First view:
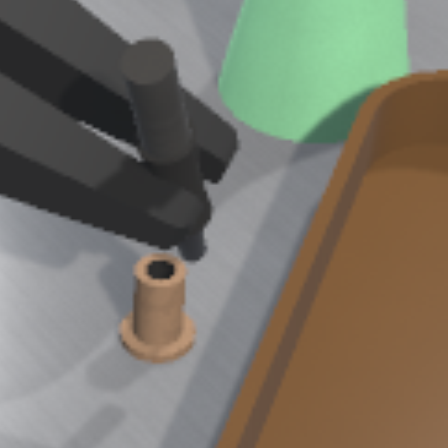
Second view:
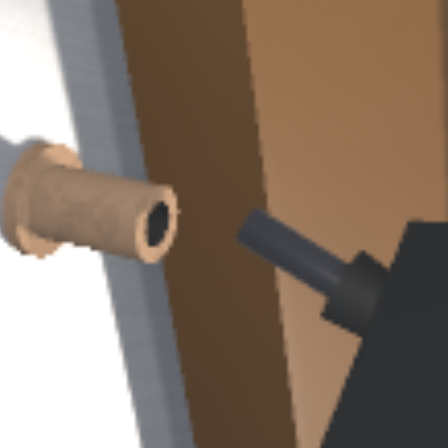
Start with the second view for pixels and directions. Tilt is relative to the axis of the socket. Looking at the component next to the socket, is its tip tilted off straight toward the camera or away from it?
Its tip is tilted off toward the camera.
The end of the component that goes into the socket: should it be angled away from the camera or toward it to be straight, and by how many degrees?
Away from the camera, 14°
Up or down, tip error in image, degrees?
Up 19°
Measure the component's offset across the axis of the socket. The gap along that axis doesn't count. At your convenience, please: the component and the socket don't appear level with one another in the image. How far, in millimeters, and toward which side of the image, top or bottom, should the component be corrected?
Toward the bottom, 2 mm
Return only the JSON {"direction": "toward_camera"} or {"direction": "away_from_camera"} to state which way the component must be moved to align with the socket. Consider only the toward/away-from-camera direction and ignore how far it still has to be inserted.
{"direction": "toward_camera"}
